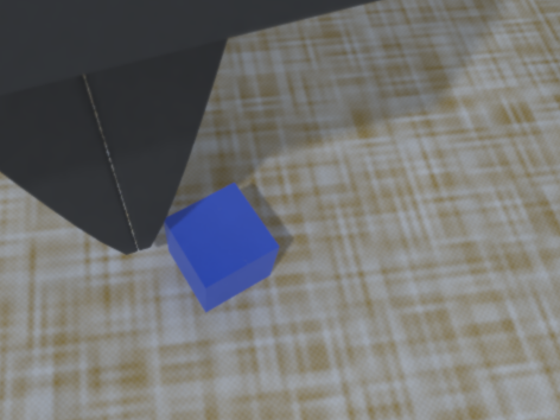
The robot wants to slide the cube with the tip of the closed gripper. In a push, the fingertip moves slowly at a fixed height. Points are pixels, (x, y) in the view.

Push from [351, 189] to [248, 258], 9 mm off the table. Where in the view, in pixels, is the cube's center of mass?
[219, 248]

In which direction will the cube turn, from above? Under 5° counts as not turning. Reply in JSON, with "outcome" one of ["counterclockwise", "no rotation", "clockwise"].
{"outcome": "clockwise"}
